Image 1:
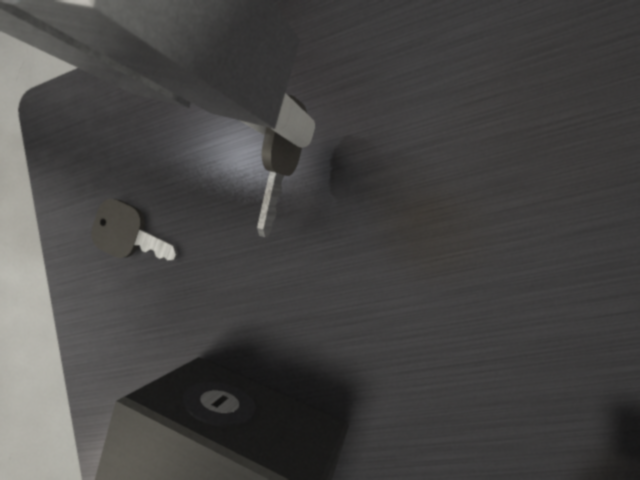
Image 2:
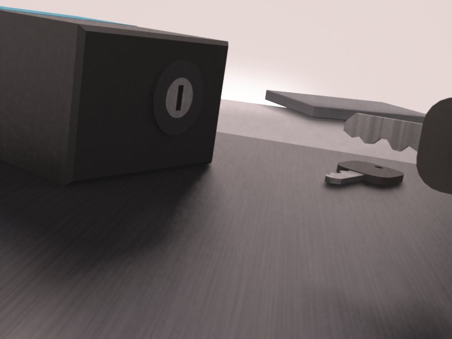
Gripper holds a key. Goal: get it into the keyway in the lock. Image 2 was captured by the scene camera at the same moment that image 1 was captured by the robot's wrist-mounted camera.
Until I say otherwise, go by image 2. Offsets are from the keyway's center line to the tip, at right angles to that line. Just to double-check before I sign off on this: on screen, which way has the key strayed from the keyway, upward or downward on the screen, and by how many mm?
Upward, 4 mm

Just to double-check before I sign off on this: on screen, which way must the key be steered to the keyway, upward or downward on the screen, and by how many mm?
Downward, 4 mm

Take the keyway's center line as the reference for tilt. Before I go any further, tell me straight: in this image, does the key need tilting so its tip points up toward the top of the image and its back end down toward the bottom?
Yes

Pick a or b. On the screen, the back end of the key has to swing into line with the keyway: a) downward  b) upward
a

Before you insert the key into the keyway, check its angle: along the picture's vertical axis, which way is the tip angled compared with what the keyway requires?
Down

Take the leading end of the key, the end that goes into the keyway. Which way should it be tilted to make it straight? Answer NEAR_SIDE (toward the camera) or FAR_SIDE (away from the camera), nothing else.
FAR_SIDE

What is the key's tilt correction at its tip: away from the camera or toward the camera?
The tip needs 2° away from the camera.
